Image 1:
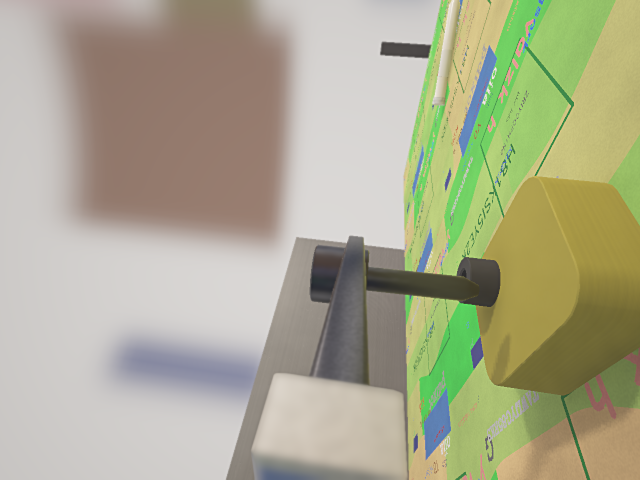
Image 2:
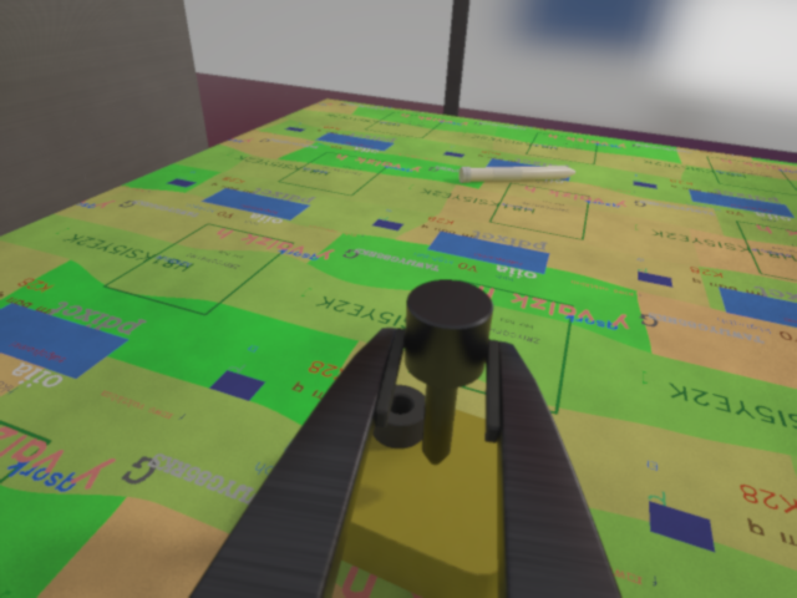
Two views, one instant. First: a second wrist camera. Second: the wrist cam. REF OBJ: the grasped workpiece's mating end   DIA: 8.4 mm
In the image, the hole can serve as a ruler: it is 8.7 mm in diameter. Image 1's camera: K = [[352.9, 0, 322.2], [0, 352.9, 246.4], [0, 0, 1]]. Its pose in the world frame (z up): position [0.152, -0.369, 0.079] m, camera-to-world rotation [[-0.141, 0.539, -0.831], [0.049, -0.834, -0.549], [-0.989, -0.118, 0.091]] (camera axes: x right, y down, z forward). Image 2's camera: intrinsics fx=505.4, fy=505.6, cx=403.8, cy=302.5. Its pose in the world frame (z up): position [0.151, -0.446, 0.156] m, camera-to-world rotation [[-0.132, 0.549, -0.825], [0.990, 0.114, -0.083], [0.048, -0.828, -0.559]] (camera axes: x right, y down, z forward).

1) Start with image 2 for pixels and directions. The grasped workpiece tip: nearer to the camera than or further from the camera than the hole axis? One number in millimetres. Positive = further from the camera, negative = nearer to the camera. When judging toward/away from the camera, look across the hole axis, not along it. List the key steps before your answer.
Image 2: leading end at (434, 459), hole at (400, 403)
Image 1: leading end at (477, 290), hole at (462, 279)
Let g be the gap along the axis, d the offset away from image 2's camera, and s the offset to the right in image 2
s ≈ 12.3 mm
In image 2 it looks -15.4 mm out along the axis: 0.7 g + 0.71 d - 0.04 s = -15.4
In image 1 it looks -5.0 mm out along the axis: 0.96 g + 0.24 d - 0.16 s = -5.0
Solving: g = 2.8 mm, d = -23.7 mm
Answer: -23.7
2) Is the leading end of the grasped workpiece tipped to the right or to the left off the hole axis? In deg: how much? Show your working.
Leading end at (434, 459)
50 mm back along its center line: (448, 320)
If it were straight, that would be at (452, 320)
The difference has a component of 4.3 px to the left
At about 4.28 px/mm, that's 4.3 / 4.28 = 1.0 mm
Its tail end leans asin(1.0 / 50) = 1° that way, so its leading end points to the right
Answer: right, 1°
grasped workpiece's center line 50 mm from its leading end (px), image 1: (329, 274)
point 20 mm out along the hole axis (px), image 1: (413, 273)
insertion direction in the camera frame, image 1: [0.99, 0.12, -0.09]
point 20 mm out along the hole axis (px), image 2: (402, 357)
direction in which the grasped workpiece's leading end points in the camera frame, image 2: [-0.03, 0.83, 0.56]
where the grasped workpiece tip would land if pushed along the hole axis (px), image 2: (434, 466)
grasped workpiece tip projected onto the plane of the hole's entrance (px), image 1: (486, 291)
